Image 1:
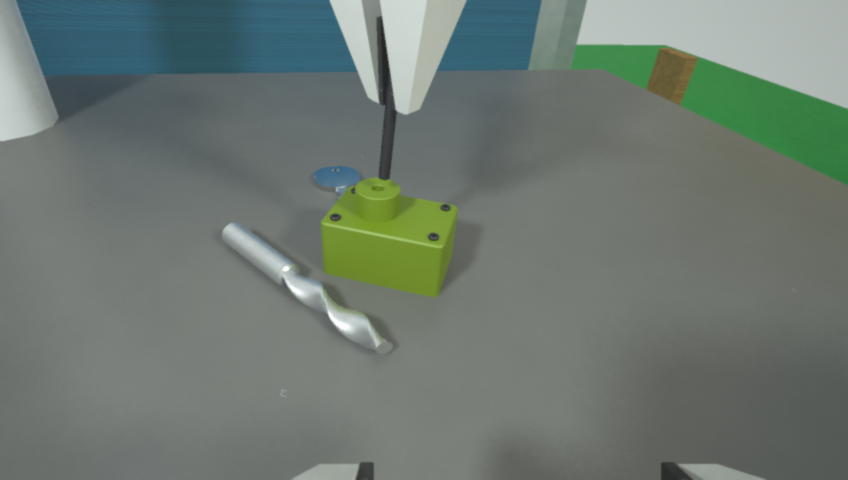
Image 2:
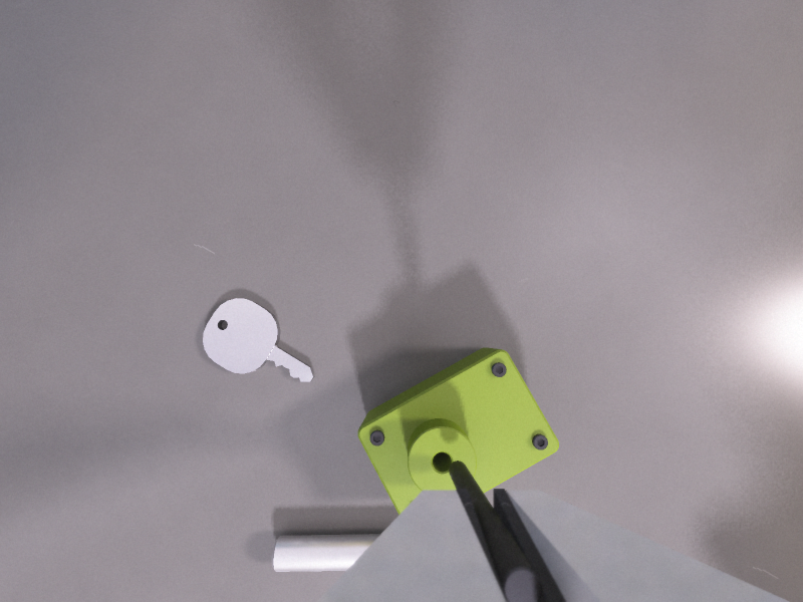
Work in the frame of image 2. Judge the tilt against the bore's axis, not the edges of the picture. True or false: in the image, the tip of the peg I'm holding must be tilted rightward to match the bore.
True
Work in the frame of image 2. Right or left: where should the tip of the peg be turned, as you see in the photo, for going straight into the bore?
right
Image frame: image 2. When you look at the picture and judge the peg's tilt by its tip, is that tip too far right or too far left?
The tip is too far left.
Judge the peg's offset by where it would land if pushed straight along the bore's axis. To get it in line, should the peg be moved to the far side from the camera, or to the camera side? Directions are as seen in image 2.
To the camera side, 1.2 mm.
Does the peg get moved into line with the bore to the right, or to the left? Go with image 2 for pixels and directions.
left
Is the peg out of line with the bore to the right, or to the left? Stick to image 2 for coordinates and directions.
right
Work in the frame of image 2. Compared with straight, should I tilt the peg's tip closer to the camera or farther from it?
Closer to the camera.
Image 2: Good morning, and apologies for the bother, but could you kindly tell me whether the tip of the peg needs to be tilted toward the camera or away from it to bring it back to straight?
Toward
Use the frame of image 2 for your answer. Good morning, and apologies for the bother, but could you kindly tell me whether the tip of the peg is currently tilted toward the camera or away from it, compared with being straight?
Away
